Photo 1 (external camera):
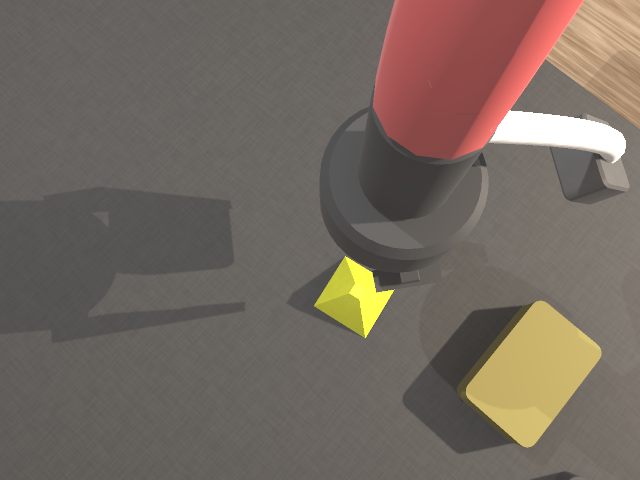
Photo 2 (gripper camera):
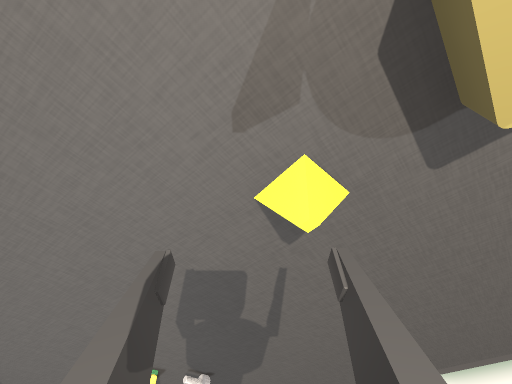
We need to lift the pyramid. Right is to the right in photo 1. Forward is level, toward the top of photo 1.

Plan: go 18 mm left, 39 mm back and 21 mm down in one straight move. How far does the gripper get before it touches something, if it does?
All the way
